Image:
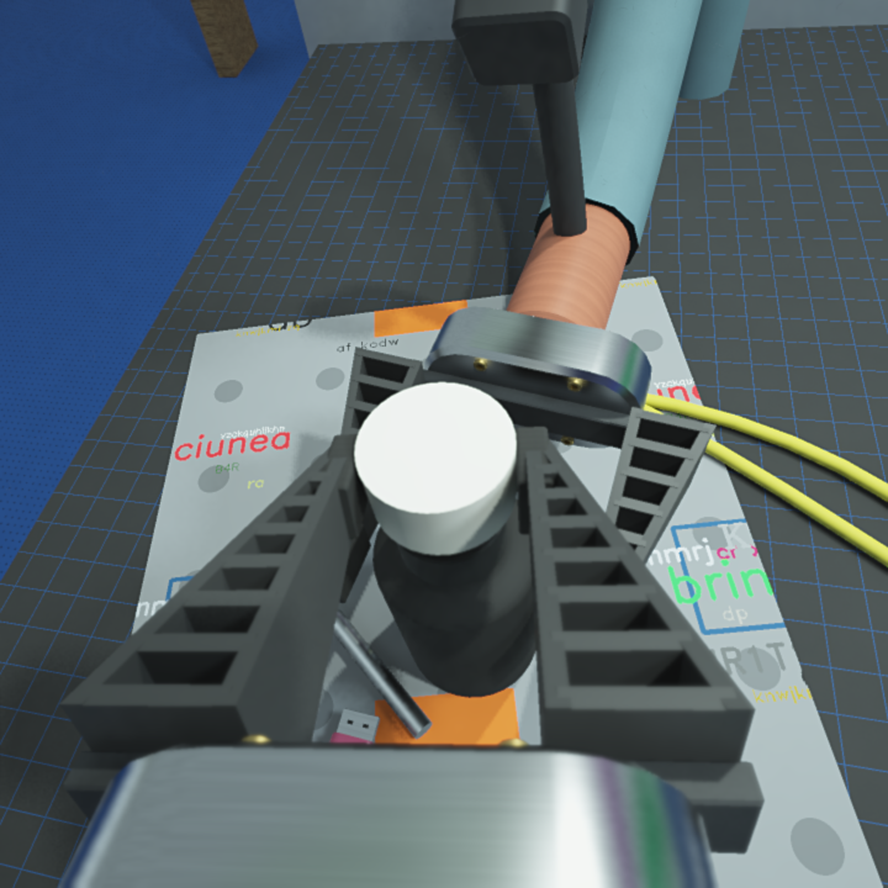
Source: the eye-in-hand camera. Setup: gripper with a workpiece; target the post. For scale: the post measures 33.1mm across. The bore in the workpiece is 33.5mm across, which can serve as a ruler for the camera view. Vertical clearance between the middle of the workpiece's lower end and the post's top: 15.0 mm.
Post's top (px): (446, 508)
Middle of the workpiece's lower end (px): (443, 489)
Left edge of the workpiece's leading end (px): (372, 504)
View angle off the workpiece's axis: 33.4 degrees
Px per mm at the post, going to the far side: 3.1
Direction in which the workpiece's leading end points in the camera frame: [0.11, 0.60, 0.79]
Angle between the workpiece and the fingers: 71.3 degrees
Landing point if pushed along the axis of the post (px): (449, 516)
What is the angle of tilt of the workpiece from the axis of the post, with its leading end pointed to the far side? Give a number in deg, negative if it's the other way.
-2.0
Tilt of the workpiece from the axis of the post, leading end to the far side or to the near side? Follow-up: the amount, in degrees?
Near side, 2.0 degrees
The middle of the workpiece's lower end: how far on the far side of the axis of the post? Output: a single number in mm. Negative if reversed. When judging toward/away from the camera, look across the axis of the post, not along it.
-3
